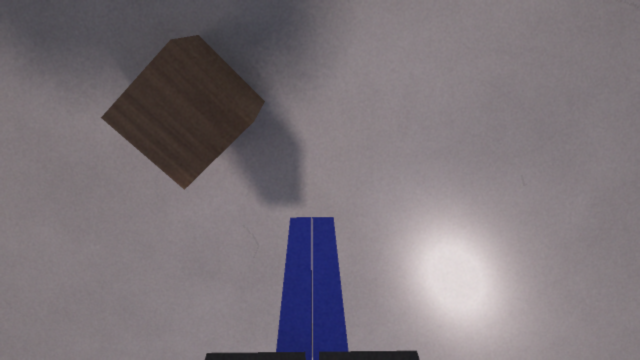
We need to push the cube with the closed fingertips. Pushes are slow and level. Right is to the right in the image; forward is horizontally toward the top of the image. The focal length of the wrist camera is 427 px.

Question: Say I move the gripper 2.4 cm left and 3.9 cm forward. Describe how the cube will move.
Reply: It slides, and turns counterclockwise by about 35° (seen from above).

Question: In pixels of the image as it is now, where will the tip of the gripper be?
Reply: (224, 126)
